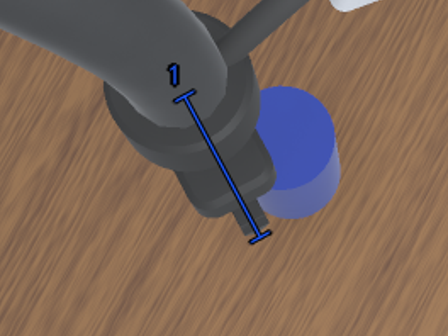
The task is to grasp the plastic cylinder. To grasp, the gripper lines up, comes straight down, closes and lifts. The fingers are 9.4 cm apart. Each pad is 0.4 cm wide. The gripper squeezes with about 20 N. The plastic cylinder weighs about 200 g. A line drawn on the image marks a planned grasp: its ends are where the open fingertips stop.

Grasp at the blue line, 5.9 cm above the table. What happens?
The fingers miss it, and close on air.
